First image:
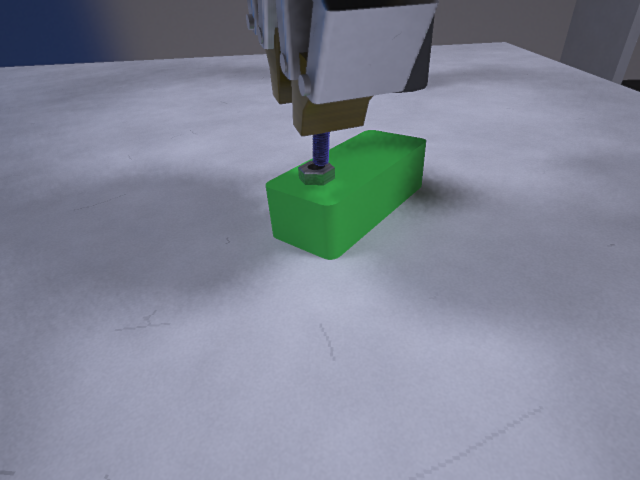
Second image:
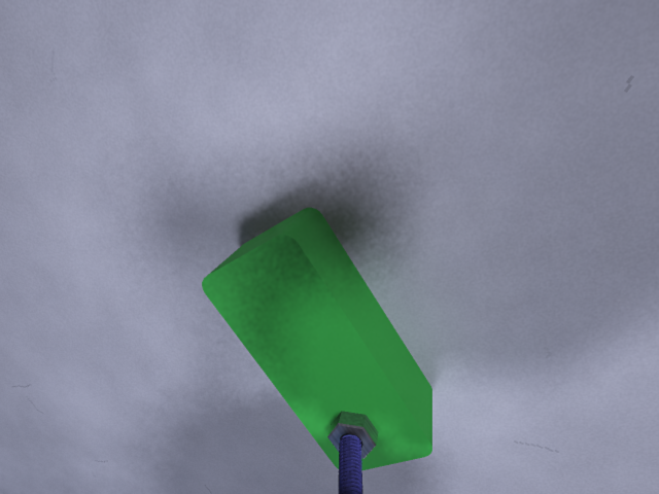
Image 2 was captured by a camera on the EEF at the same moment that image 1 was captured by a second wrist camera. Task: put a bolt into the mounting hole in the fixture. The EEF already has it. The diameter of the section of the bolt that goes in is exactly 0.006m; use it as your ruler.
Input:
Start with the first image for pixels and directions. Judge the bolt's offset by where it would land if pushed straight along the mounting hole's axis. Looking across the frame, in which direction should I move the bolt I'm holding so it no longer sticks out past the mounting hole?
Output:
To the left.

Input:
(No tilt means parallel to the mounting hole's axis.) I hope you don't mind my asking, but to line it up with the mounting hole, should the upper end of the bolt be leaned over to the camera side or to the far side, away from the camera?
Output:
Far side

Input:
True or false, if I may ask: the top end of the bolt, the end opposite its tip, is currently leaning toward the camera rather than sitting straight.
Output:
True

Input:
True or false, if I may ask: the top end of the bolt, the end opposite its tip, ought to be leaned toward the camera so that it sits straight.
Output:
False

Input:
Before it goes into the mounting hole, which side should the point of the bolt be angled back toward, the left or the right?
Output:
It should be angled back toward the right.

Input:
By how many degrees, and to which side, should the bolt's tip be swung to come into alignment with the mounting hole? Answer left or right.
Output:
4 degrees, right
